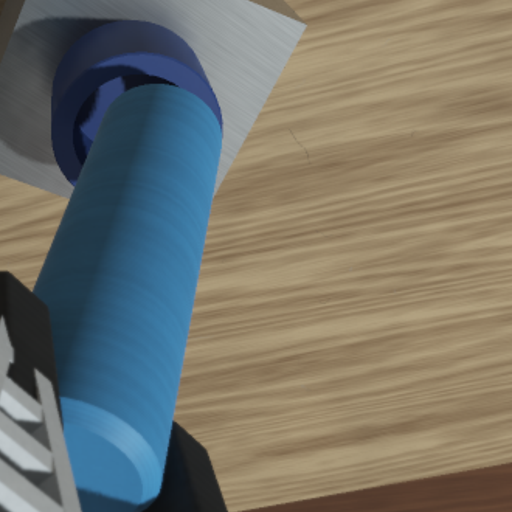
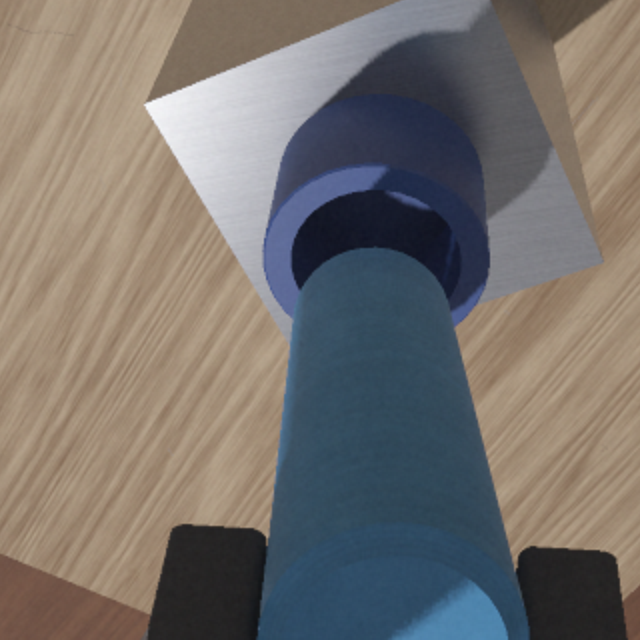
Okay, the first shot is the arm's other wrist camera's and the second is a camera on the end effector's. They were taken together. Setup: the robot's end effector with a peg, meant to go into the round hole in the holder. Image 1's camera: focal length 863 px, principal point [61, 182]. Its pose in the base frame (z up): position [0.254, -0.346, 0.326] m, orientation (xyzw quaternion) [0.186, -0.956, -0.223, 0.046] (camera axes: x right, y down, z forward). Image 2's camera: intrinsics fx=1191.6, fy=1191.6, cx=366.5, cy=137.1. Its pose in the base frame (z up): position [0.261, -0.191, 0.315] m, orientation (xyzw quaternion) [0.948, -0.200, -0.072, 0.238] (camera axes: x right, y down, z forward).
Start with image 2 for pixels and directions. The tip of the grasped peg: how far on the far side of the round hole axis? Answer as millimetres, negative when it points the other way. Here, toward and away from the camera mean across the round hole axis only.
6
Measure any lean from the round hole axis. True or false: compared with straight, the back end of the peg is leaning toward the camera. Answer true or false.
true
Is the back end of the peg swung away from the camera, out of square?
No
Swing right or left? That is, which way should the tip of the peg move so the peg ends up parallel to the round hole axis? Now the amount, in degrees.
3° right
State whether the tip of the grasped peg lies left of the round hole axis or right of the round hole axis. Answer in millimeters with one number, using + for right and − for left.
0
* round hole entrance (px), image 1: [137, 135]
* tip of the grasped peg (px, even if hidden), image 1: [162, 132]
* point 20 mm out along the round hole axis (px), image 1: [146, 177]
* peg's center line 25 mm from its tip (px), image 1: [140, 205]
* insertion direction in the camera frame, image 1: [-0.01, -0.44, 0.90]
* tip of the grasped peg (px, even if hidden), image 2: [371, 318]
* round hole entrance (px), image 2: [375, 263]
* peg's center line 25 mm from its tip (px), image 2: [376, 385]
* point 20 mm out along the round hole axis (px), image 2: [370, 343]
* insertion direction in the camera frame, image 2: [0.04, -0.48, 0.88]
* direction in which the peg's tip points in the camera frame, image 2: [-0.02, -0.21, 0.98]
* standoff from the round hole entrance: 7 mm
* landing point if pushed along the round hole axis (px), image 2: [373, 291]
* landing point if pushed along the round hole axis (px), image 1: [158, 119]
